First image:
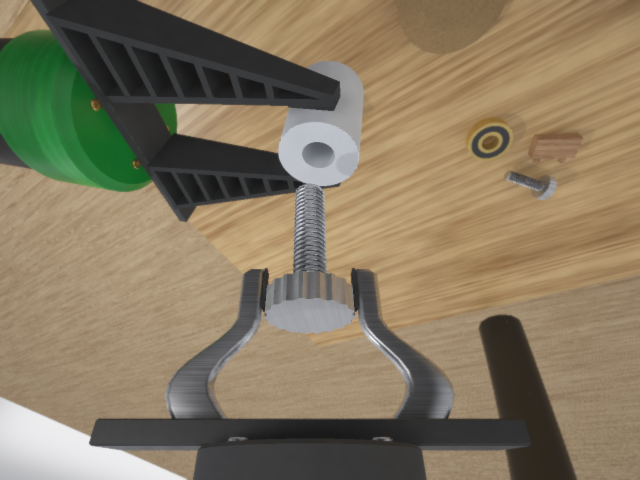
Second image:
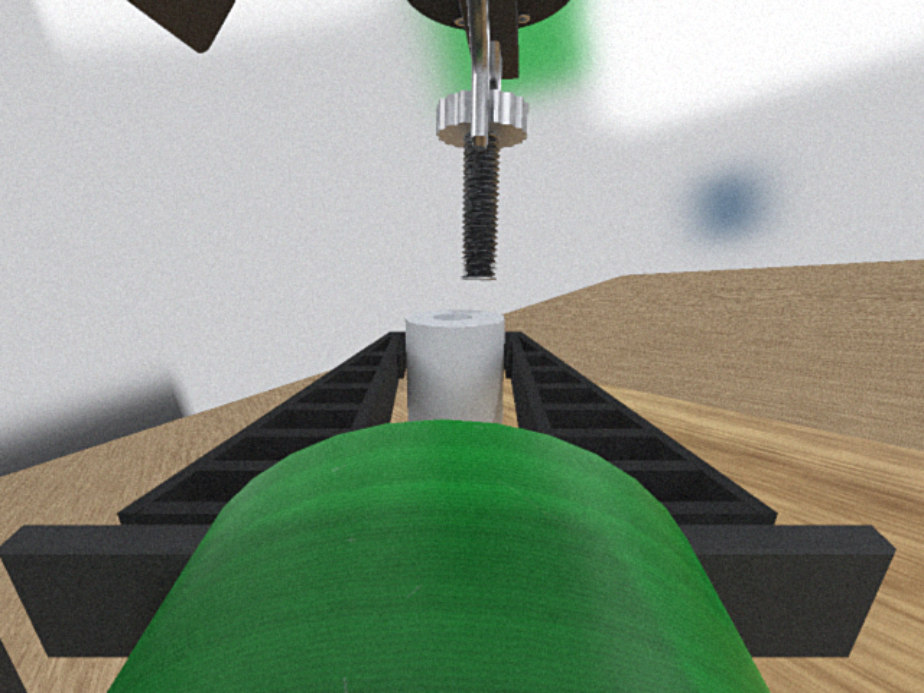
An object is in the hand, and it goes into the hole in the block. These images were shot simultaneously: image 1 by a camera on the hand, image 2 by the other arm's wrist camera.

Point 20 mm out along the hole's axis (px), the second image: (452, 256)
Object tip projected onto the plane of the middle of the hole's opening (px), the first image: (313, 171)
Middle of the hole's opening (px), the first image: (318, 155)
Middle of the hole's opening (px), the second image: (452, 316)
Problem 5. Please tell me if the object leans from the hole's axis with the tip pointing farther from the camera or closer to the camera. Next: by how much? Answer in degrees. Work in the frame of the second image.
Closer, 7 degrees
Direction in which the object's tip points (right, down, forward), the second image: [-0.02, 1.00, 0.10]
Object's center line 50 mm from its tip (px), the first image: (309, 308)
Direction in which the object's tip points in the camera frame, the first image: [0.00, -0.82, 0.57]
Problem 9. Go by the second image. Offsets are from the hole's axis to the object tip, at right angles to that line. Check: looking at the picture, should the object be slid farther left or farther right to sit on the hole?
Farther left
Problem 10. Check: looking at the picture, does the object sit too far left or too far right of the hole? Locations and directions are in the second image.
Too far right
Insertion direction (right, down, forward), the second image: [0.00, 0.97, 0.23]
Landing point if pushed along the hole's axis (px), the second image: (478, 318)
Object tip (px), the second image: (479, 279)
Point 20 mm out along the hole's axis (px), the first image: (312, 191)
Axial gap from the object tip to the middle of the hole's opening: 12.6 mm
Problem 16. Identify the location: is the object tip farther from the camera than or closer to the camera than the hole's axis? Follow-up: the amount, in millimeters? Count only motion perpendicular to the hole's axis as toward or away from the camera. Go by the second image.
Closer, 2.9 mm
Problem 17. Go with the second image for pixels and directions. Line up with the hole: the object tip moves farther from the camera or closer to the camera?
Farther
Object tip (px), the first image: (309, 193)
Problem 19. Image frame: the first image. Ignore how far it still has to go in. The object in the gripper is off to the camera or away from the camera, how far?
Away from the camera, 9.1 mm.
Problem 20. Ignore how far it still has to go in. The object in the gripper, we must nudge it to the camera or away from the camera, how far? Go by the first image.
To the camera, 9.1 mm.
